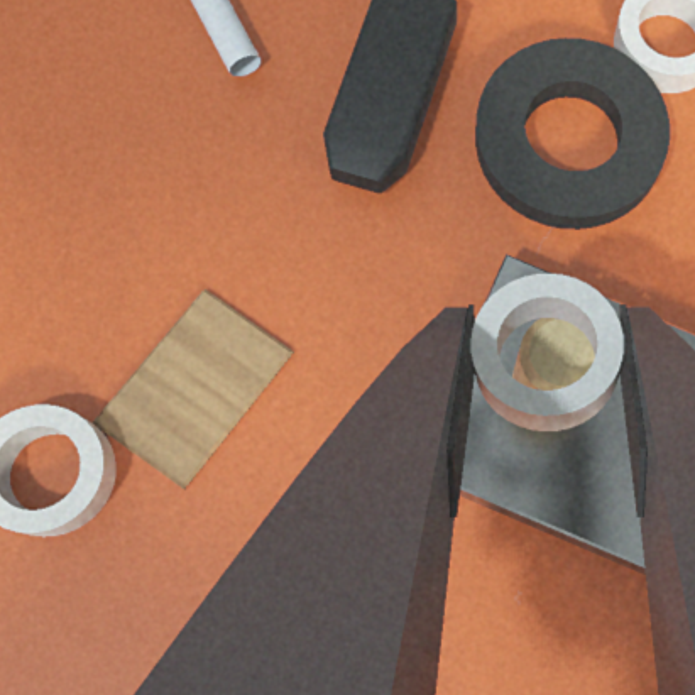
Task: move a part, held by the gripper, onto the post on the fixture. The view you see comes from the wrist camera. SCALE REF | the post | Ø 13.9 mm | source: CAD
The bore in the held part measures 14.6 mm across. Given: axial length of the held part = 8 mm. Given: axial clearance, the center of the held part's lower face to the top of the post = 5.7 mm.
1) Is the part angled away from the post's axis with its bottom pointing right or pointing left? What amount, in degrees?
Right, 5°
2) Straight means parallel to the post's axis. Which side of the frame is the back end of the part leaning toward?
Left
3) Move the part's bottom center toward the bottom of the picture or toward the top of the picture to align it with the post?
Up
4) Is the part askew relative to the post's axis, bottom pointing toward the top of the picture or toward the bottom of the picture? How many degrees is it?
Down, 7°
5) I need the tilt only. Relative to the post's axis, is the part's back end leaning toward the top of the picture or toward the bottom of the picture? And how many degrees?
Up, 7°
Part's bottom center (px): [547, 362]
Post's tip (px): [563, 352]
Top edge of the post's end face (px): [563, 319]
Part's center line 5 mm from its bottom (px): [547, 350]
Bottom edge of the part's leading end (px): [547, 431]
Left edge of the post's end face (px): [529, 351]
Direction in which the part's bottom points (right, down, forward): [0.00, 0.36, 0.93]
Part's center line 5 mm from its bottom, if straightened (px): [550, 353]
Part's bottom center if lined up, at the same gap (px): [567, 343]
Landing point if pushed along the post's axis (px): [543, 370]
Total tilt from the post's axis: 9°
